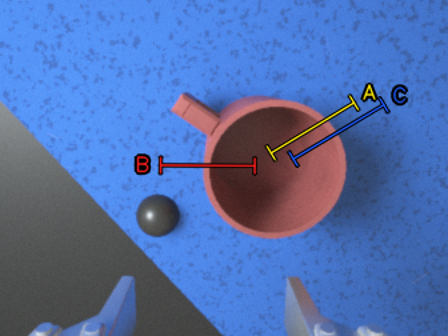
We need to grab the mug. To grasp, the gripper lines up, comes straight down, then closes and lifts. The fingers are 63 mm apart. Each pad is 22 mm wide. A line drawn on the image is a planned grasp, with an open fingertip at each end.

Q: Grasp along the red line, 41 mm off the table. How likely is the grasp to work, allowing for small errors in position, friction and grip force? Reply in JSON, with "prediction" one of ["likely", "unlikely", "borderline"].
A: {"prediction": "likely"}
